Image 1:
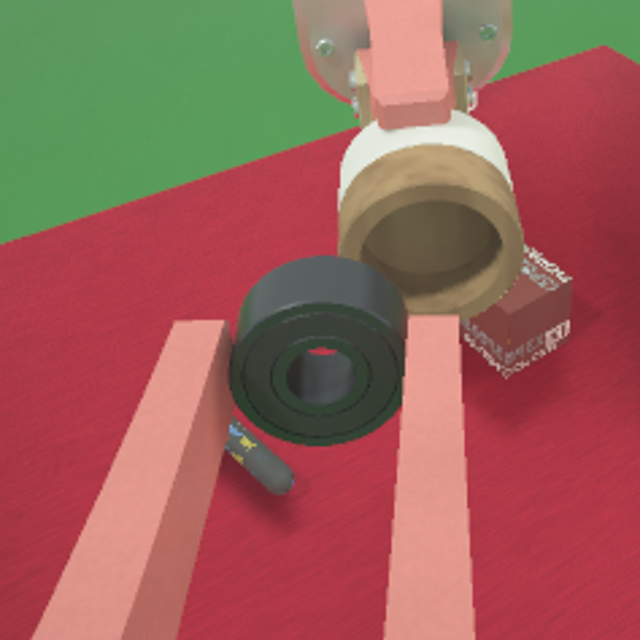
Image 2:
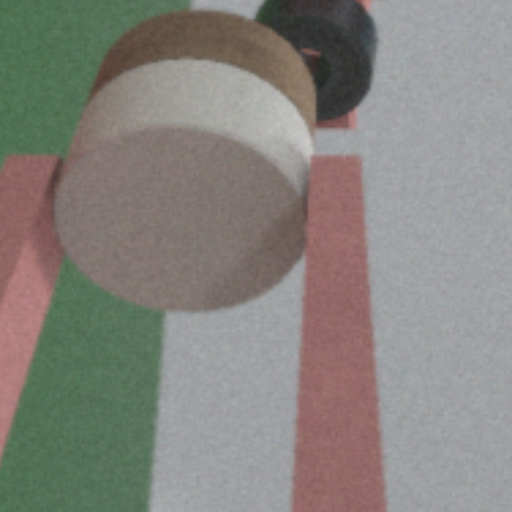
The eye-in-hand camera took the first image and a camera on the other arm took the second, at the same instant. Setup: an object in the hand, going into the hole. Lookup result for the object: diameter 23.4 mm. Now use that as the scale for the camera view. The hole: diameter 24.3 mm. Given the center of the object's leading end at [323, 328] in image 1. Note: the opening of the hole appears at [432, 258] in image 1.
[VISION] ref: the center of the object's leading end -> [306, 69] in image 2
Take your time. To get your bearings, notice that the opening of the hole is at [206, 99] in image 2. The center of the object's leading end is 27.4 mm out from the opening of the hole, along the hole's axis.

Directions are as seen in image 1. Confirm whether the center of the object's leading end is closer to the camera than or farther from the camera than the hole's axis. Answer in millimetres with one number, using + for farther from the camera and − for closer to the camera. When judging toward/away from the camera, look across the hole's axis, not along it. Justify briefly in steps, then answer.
Image 1: leading end at [323, 328], hole at [432, 258]
Image 2: leading end at [306, 69], hole at [206, 99]
Let g be the gap along the axis, d the offset away from image 1's camera, and s the offset to the right in image 1
s ≈ -16.7 mm
In image 1 it looks 7.8 mm out along the axis: 0.65 g + 0.76 d + 0.06 s = 7.8
In image 2 it looks 7.9 mm out along the axis: 0.64 g - 0.22 d + 0.74 s = 7.9
Solving: g = 27.5 mm, d = -12.0 mm
Answer: -12.0
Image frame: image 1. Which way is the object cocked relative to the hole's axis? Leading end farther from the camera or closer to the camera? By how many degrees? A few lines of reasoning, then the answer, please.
Leading end at [323, 328]
10 mm back along its center line: [321, 376]
If it were straight, that would be at [321, 383]
The difference has a component of 6.9 px closer to the camera
At about 5.6 px/mm, that's 6.9 / 5.6 = 1.2 mm
Its rear end leans asin(1.2 / 10) = 7° that way, so its leading end points farther from the camera
Answer: 7° farther
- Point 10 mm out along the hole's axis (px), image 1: [436, 299]
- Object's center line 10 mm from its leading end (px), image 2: [315, 36]
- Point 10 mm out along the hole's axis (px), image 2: [214, 56]
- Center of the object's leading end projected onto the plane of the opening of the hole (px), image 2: [299, 182]
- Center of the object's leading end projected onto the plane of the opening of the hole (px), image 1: [328, 207]
